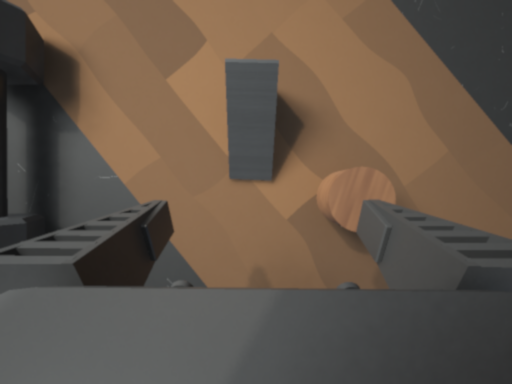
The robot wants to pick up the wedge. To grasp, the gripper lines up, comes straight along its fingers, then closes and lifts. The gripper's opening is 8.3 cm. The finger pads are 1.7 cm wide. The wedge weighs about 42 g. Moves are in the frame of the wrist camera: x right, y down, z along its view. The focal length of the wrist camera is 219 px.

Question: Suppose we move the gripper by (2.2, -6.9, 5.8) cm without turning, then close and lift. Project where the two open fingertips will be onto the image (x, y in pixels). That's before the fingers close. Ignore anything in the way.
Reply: (233, 110) and (351, 108)

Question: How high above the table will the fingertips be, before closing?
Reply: 1.0 cm

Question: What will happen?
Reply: A finger hits the wedge on the way in.
